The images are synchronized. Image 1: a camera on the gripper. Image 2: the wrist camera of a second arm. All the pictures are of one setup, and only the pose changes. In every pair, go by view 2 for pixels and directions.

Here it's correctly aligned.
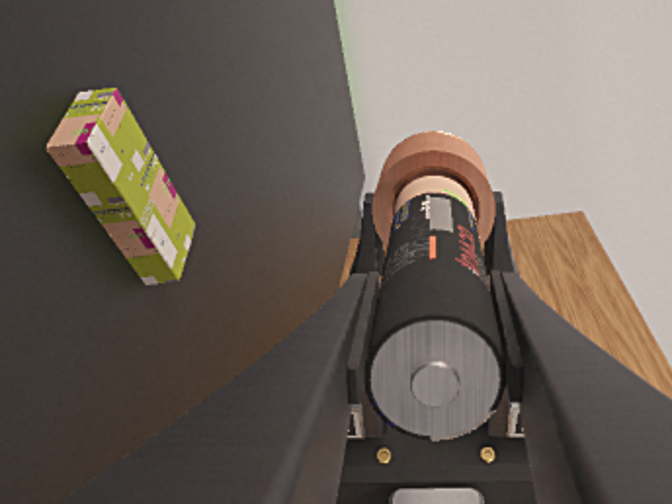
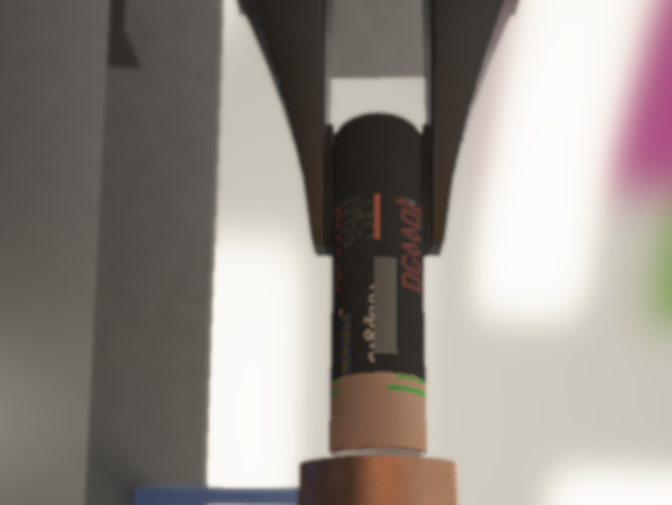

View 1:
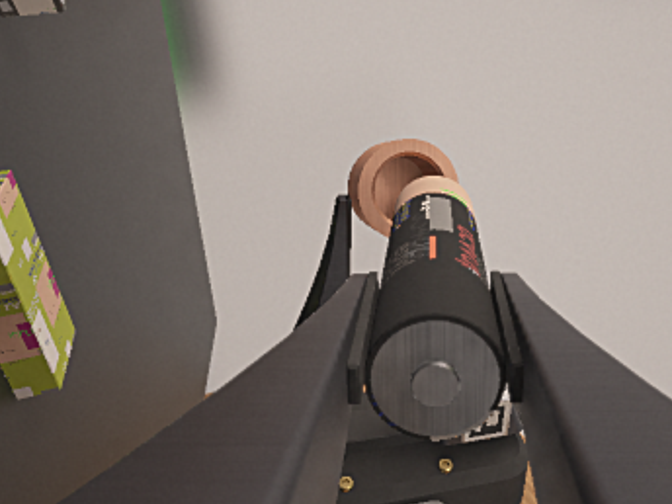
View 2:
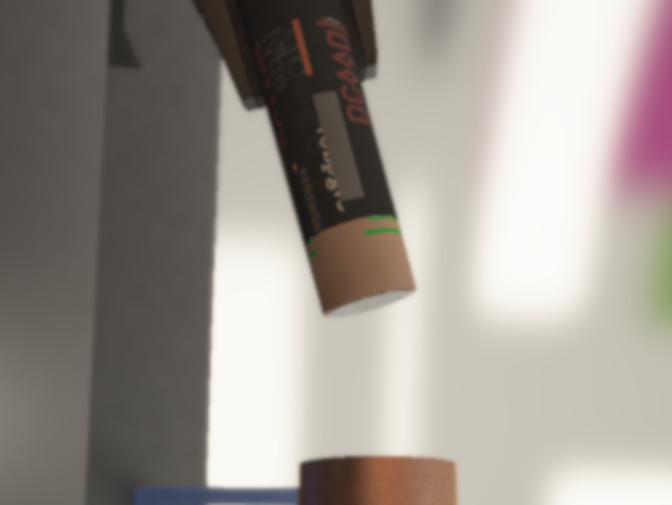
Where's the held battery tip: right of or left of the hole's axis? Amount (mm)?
left, 1.4 mm
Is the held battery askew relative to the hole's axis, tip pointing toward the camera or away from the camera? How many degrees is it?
away, 14°
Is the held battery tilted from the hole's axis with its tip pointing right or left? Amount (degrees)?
right, 15°
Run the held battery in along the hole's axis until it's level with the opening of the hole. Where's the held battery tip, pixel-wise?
(370, 462)

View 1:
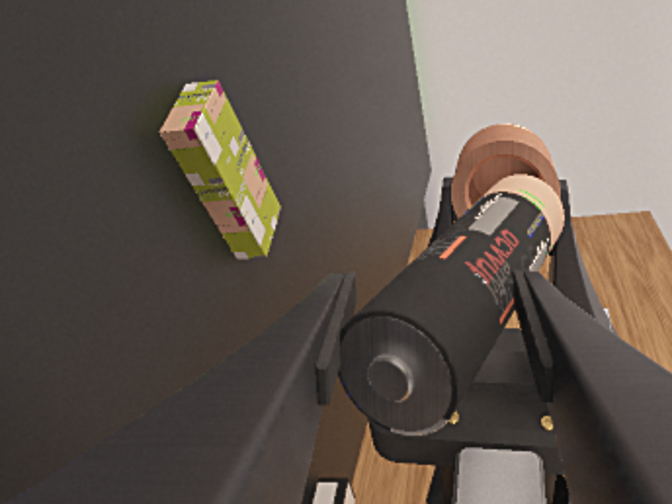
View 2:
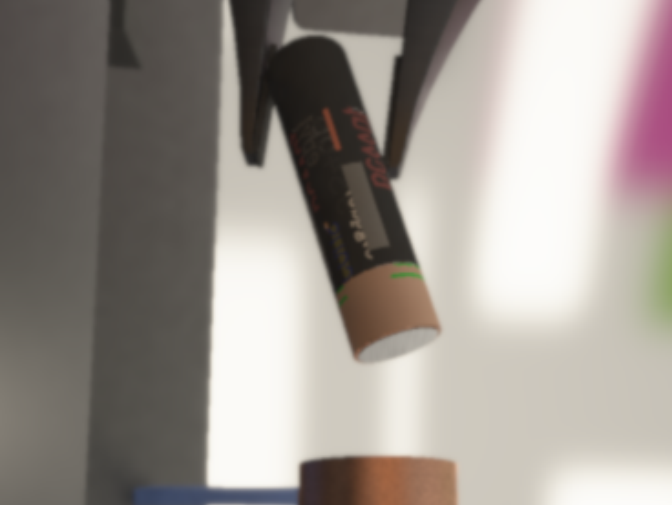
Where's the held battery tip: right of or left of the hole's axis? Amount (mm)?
right, 3.9 mm
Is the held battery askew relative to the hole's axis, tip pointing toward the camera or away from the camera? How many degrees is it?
away, 1°
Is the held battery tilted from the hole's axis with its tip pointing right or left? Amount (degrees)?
right, 17°
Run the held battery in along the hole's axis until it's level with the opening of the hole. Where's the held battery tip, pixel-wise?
(399, 467)

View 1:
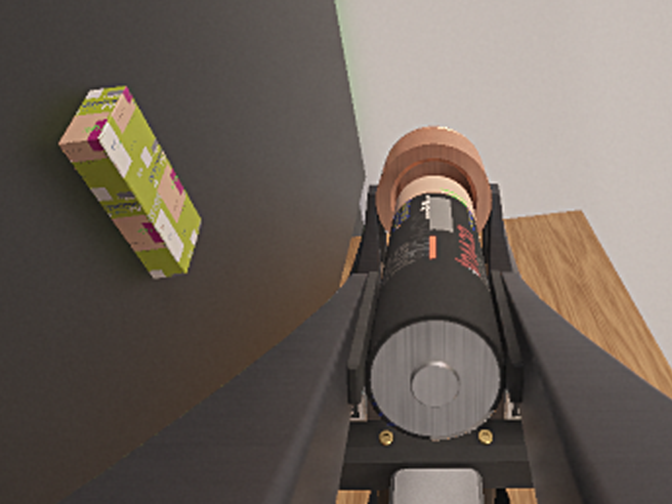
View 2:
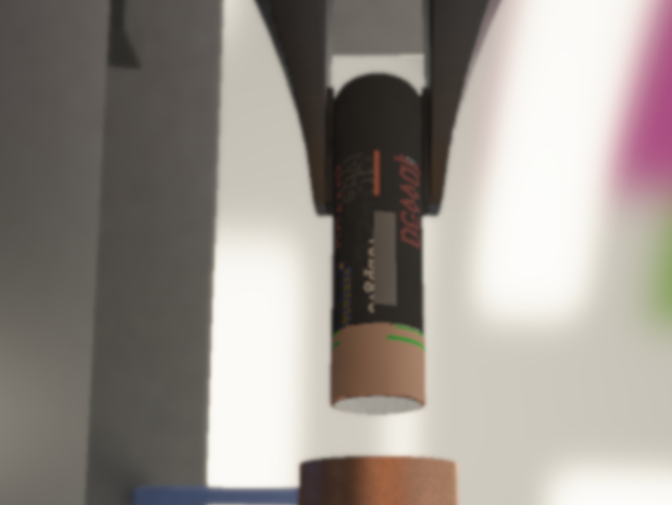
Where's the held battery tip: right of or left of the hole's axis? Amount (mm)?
0.0 mm
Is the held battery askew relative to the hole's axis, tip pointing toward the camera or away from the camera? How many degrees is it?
0°
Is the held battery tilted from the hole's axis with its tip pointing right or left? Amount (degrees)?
0°
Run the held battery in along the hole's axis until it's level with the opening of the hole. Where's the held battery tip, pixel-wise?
(377, 465)

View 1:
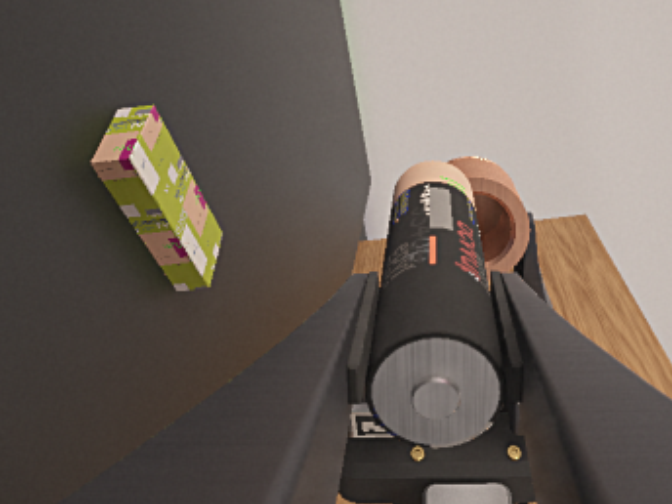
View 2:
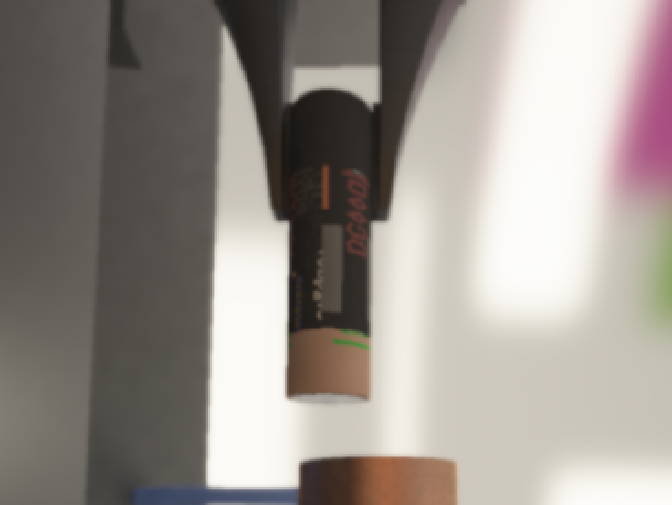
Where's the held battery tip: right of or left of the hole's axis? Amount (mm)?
left, 10.0 mm
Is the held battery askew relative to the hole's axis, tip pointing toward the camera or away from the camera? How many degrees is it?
away, 5°
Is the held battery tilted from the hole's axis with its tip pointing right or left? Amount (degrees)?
0°
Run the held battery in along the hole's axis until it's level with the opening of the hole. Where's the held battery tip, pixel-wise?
(326, 472)

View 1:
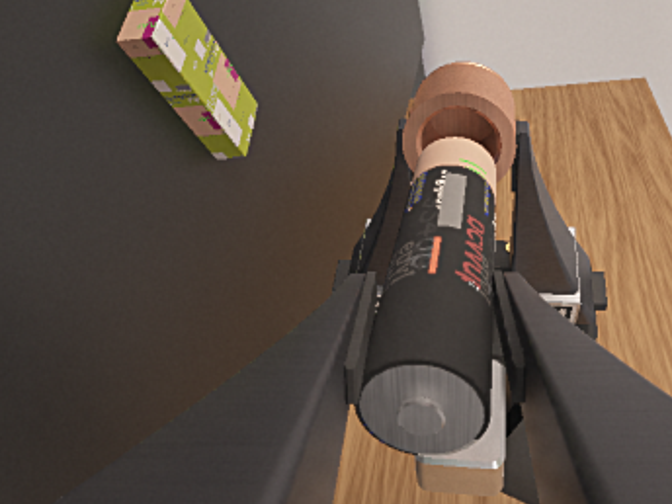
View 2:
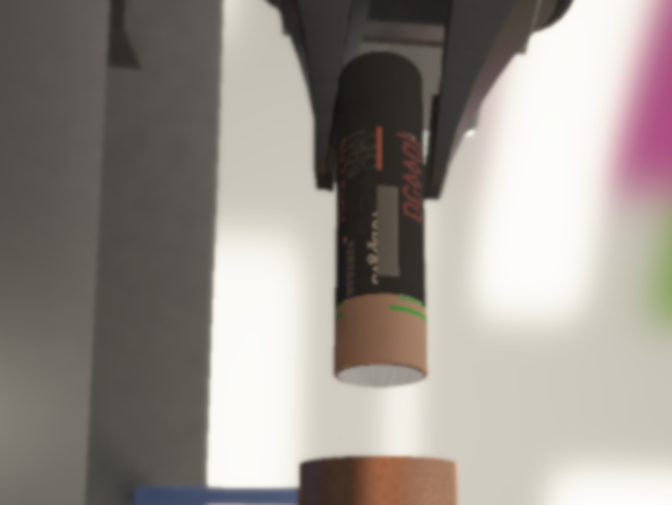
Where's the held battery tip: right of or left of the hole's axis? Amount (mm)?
right, 0.5 mm
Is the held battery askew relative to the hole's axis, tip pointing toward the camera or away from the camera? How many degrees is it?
0°
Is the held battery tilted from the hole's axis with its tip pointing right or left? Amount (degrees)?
0°
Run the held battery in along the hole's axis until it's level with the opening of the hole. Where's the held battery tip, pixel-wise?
(380, 466)
